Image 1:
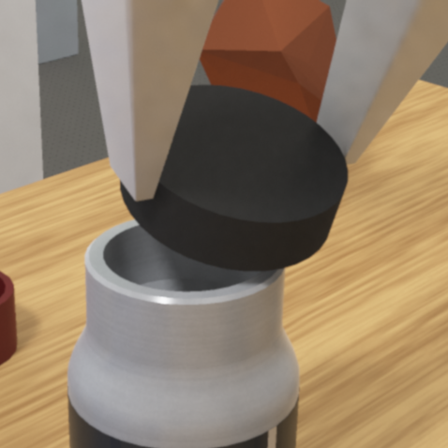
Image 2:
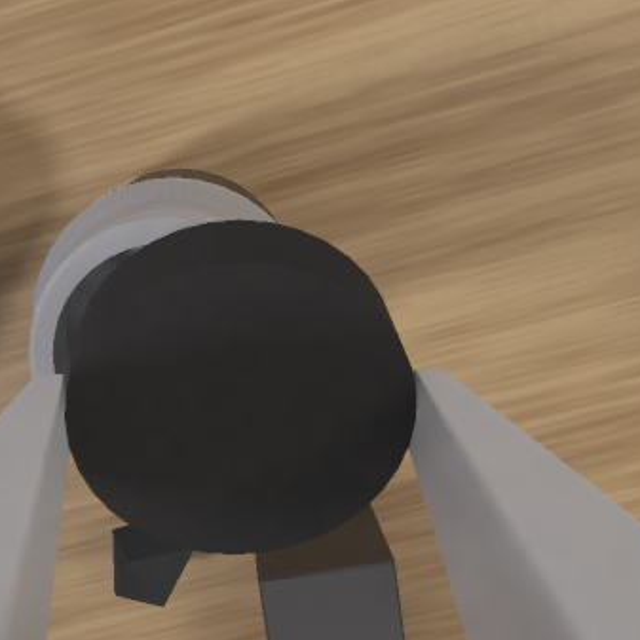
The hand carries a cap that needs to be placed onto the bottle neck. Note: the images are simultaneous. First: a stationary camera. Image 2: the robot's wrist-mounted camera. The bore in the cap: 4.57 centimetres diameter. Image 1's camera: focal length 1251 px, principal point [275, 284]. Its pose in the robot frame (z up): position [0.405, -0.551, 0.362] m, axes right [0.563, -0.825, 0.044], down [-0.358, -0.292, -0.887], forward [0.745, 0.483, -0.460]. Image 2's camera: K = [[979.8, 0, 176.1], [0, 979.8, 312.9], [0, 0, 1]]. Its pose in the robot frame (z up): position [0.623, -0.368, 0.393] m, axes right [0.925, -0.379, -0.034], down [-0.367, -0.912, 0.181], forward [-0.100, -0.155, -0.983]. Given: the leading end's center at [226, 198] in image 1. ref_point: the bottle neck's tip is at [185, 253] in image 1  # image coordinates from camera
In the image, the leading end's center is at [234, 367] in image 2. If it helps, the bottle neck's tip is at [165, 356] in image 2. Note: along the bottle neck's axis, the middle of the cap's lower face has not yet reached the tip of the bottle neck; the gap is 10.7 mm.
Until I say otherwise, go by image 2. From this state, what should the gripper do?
Swing the cap's tail end 3° to the left and 18° toward the top of the picture, pivoting on its leading end. Shift the cap 10.8 mm to the left and 0.7 mm toward the bottom of the picture. Then slide it straight on.
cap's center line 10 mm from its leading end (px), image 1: [237, 163]
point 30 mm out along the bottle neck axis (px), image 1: [187, 125]
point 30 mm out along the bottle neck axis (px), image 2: [155, 407]
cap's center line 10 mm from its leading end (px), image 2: [238, 405]
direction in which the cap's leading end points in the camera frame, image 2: [-0.01, -0.48, 0.88]
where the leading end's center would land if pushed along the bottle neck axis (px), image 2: [232, 352]
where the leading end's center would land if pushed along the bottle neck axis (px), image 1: [225, 242]
